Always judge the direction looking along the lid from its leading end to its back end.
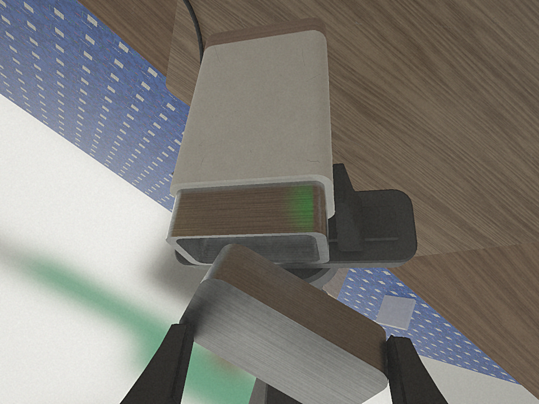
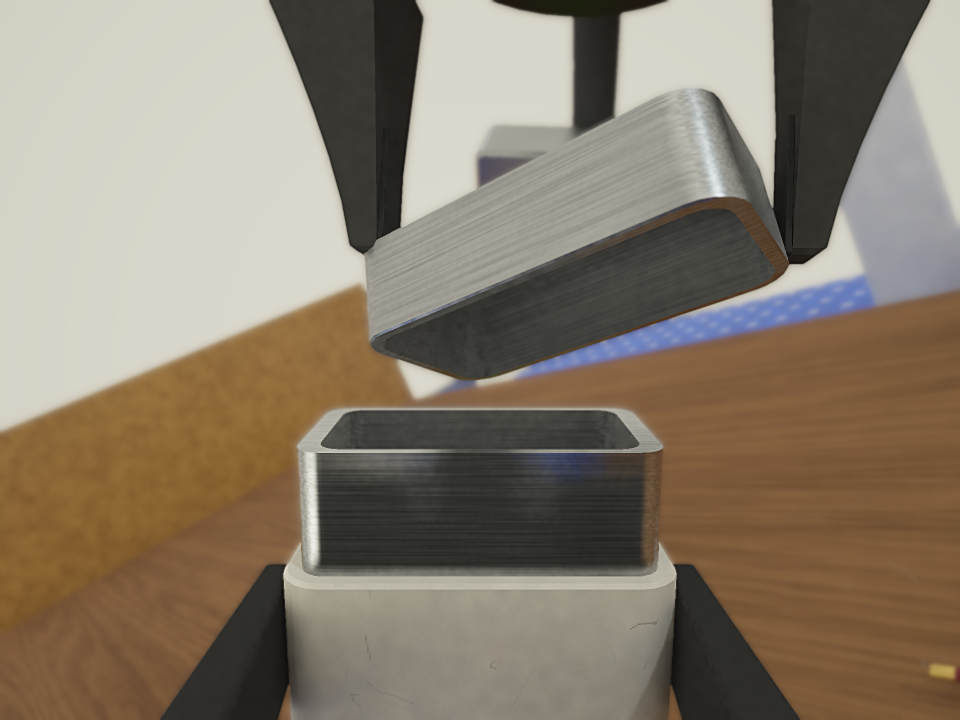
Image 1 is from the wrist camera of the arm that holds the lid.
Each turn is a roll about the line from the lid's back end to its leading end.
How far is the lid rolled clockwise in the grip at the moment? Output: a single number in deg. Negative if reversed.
-25.4
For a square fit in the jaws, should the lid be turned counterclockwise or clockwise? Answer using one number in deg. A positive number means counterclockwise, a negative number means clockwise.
-25.4
